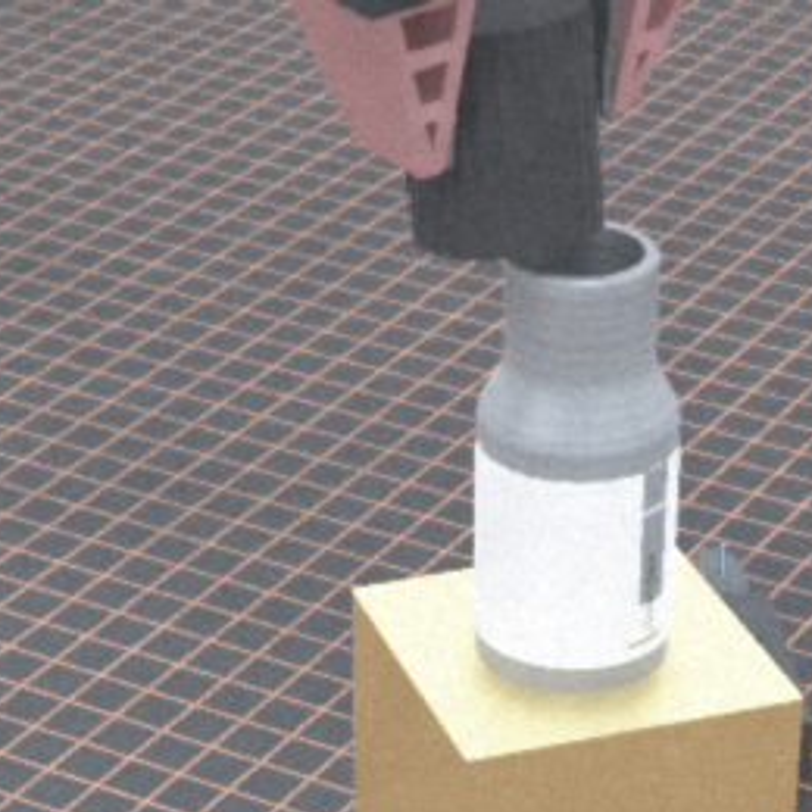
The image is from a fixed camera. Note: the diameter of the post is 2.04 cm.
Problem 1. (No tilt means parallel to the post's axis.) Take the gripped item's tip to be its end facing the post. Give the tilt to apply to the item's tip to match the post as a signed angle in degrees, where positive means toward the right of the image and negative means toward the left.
-5°
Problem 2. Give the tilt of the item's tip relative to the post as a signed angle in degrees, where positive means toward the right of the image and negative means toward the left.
+5°
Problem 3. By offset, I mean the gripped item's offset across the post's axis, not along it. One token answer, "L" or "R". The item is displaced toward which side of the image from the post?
L
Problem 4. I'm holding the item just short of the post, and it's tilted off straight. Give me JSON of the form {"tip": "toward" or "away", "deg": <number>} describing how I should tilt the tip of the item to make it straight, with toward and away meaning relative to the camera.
{"tip": "away", "deg": 5}
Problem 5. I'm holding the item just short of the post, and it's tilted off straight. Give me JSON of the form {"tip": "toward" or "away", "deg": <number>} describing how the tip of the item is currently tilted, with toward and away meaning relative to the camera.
{"tip": "toward", "deg": 5}
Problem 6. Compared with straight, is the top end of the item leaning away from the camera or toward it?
Away
